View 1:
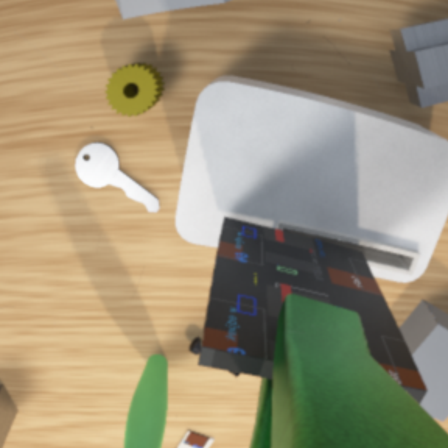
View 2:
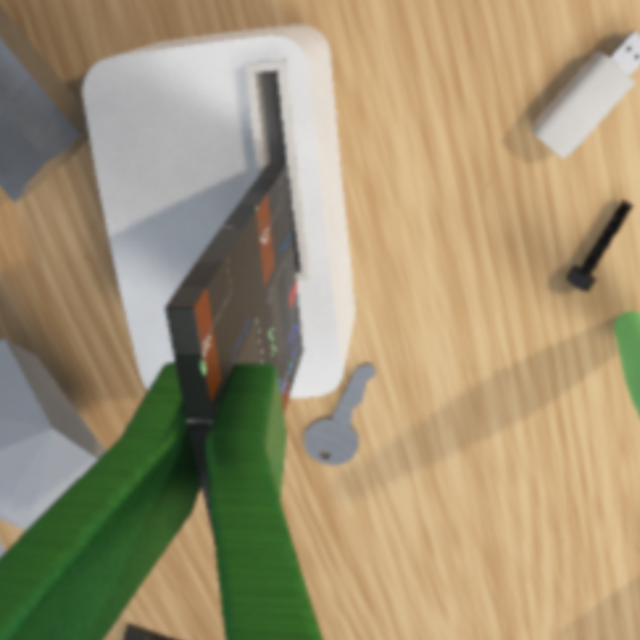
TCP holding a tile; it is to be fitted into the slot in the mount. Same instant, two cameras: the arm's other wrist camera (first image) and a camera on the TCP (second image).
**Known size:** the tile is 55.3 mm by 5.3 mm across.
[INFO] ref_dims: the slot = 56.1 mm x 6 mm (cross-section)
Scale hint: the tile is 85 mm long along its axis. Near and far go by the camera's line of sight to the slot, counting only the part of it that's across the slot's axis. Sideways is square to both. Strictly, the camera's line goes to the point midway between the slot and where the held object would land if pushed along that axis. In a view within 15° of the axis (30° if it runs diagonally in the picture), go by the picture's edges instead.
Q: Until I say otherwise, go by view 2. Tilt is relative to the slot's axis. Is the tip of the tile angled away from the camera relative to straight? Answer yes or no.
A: no

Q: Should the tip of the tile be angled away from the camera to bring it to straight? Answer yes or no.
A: yes

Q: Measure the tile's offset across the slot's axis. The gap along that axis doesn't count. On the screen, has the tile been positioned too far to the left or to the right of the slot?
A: It has been positioned too far to the right.

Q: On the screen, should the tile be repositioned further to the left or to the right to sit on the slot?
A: It should be repositioned further to the left.

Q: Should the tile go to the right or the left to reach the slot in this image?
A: The left

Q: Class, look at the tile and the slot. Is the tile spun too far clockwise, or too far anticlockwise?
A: clockwise

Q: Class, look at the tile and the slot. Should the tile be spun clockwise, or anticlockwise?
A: anticlockwise

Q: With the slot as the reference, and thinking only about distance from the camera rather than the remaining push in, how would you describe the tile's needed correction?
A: Closer to the camera

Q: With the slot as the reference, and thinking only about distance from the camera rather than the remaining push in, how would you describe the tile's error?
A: Further from the camera than the target

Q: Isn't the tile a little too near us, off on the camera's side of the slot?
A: No
